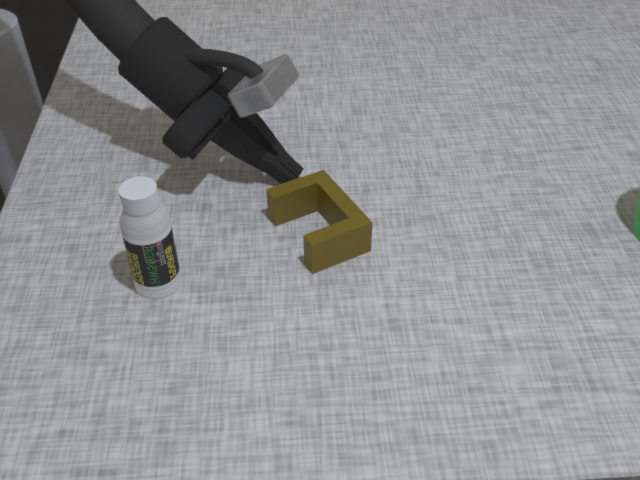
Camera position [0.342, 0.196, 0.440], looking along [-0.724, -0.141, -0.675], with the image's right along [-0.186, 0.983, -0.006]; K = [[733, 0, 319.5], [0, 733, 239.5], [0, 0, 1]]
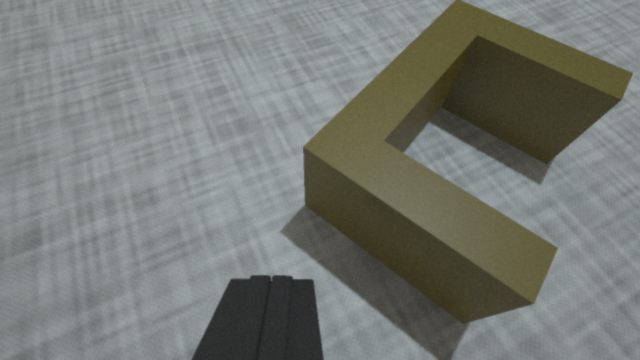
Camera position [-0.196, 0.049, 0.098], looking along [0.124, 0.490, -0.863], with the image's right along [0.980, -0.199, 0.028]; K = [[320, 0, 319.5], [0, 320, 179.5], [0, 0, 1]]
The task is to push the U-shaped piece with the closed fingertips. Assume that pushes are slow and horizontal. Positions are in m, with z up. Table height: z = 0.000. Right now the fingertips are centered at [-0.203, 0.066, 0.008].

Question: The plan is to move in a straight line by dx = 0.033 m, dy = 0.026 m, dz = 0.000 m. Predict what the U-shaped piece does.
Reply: It slides along with almost no turn.

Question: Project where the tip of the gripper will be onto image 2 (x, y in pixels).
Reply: [366, 196]
